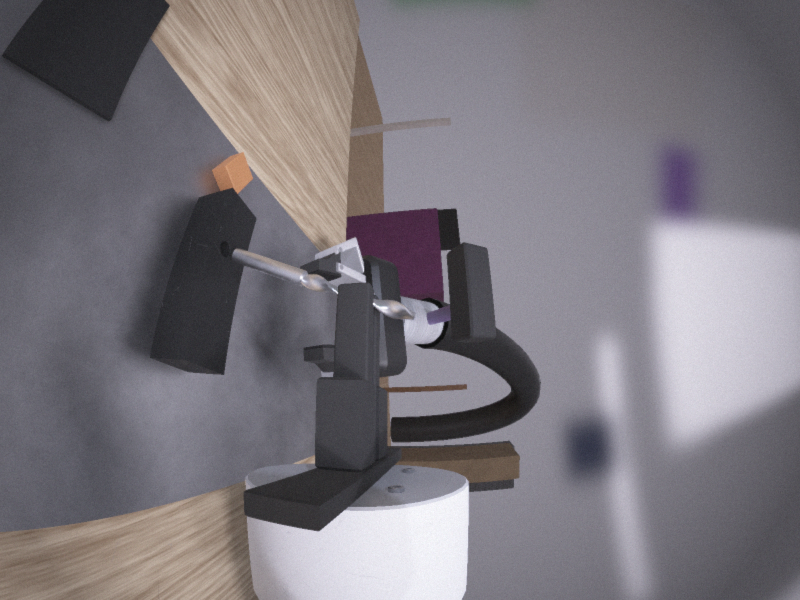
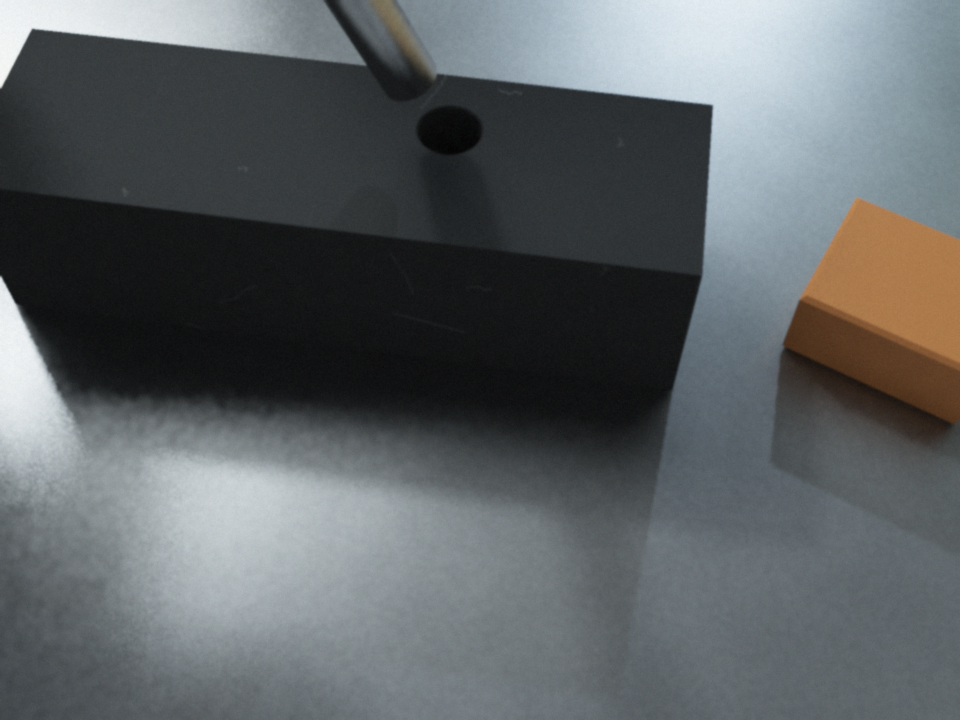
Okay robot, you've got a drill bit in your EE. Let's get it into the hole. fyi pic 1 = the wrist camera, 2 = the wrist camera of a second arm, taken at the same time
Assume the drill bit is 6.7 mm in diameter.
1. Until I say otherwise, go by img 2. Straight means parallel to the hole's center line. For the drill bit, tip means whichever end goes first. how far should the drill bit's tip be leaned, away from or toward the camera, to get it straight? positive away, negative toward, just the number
-4°

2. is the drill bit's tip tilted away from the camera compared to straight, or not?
yes

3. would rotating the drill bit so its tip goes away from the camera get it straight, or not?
no

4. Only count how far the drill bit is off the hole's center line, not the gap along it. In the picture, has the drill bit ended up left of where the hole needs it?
Yes

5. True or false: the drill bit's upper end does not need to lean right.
false

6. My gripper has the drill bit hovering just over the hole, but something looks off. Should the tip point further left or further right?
Further left.

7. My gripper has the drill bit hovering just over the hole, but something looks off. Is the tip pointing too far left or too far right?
Too far right.
